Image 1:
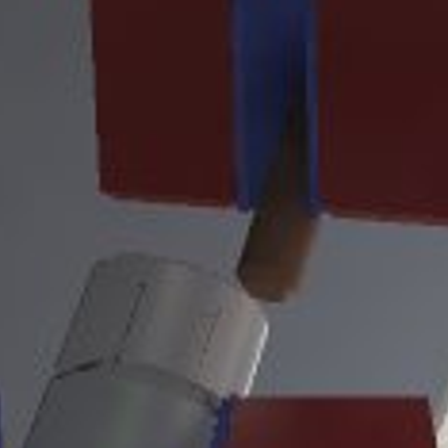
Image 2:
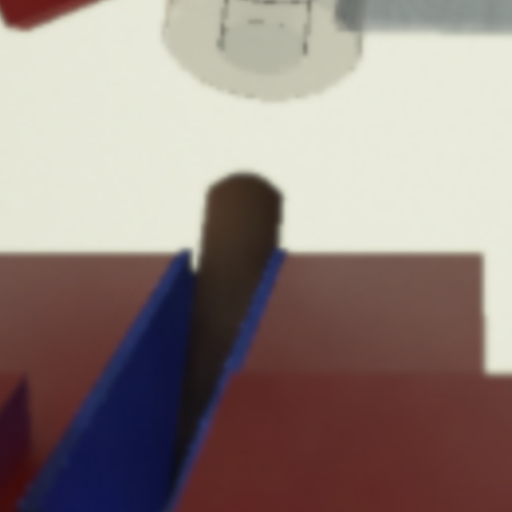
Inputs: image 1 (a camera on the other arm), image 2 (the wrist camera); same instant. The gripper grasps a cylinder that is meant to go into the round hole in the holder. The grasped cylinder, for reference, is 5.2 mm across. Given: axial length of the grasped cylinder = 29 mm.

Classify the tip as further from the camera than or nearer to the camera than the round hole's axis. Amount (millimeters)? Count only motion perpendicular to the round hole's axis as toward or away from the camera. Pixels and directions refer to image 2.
8.7 mm further
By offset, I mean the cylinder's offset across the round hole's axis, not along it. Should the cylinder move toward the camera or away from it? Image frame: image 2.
toward
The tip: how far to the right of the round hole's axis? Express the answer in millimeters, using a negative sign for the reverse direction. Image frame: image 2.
-0.1
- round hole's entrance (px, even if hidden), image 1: (181, 296)
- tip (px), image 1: (264, 292)
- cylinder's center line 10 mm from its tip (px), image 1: (299, 180)
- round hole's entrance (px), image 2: (262, 48)
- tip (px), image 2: (246, 183)
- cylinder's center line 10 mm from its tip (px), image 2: (231, 322)
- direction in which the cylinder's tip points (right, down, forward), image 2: [0.00, -0.82, 0.57]
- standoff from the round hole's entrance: 5.0 mm
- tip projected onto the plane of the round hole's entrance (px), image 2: (253, 120)
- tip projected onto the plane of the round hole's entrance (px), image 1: (245, 352)
